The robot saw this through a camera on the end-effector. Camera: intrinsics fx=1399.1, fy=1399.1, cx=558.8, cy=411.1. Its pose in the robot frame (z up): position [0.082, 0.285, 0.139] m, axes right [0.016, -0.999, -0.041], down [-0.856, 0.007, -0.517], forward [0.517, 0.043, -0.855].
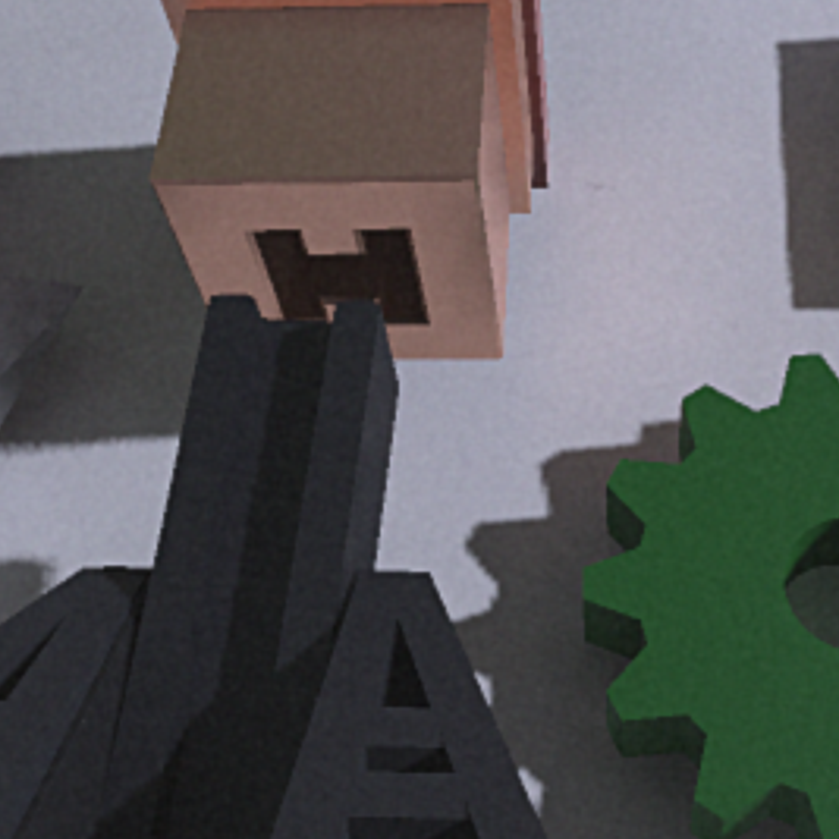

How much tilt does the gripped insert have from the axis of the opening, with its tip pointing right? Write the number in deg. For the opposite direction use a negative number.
2

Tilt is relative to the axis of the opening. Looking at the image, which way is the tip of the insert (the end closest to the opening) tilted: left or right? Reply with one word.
right

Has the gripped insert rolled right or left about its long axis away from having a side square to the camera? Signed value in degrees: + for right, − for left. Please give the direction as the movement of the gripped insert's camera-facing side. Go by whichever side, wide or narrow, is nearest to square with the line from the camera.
-14

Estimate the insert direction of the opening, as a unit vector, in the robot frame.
[1.00, 0.00, 0.00]

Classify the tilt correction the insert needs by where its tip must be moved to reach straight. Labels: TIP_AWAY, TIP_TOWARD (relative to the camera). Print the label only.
TIP_AWAY

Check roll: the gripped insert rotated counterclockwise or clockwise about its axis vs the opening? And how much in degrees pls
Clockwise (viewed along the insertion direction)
clockwise, 2°

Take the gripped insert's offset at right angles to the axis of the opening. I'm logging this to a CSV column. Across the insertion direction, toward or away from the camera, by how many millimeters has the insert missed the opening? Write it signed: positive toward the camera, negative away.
10.2

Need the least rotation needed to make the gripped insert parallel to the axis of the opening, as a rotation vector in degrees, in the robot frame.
[0, 4, 3]
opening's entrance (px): (341, 279)
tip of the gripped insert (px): (311, 334)
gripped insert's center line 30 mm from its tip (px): (246, 712)
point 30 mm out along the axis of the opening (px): (304, 590)
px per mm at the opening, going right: 11.4
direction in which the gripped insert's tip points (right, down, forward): [0.07, -0.89, 0.46]
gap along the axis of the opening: 12.9 mm
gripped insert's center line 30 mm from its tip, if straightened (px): (262, 704)
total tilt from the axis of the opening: 5°
